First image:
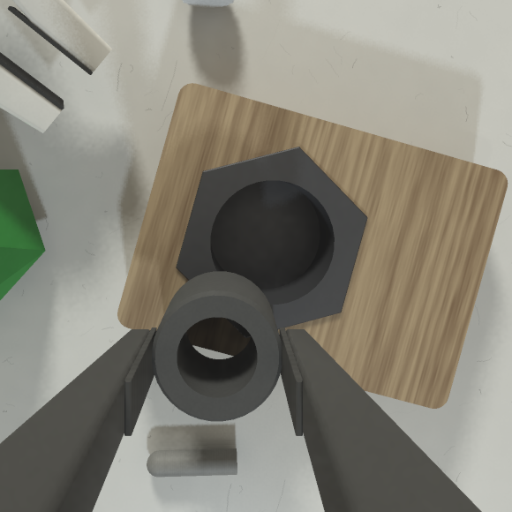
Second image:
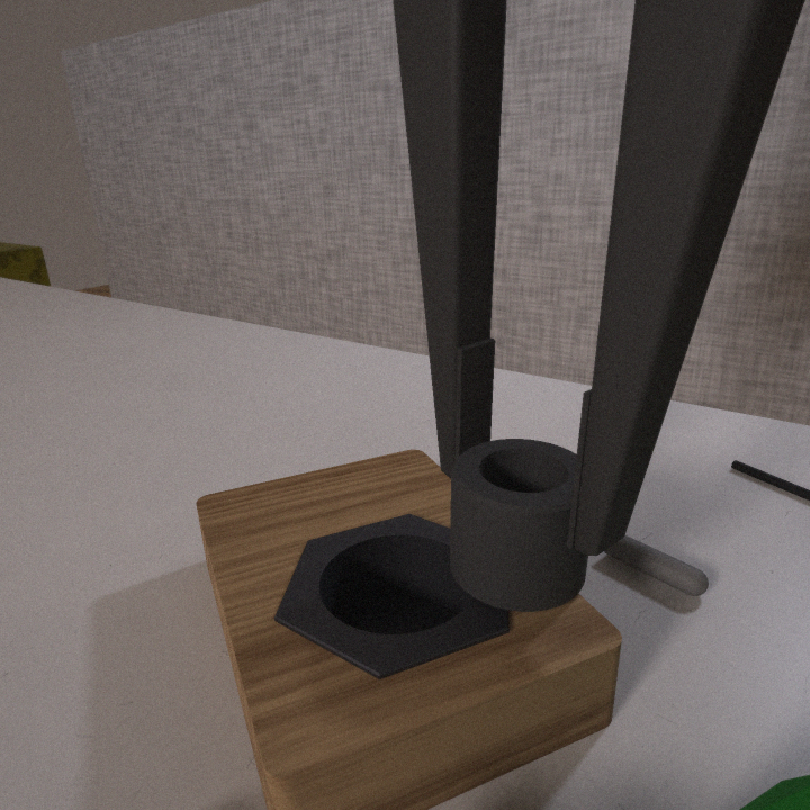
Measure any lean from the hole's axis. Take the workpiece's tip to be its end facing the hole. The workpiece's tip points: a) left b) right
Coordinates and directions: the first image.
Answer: b

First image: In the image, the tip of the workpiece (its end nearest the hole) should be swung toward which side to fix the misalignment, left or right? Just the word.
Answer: left

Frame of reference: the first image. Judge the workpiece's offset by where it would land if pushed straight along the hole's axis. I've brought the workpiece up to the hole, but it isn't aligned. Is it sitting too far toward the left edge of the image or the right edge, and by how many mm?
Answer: The left edge, 18 mm

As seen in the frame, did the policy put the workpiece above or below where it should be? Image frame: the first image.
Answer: Below
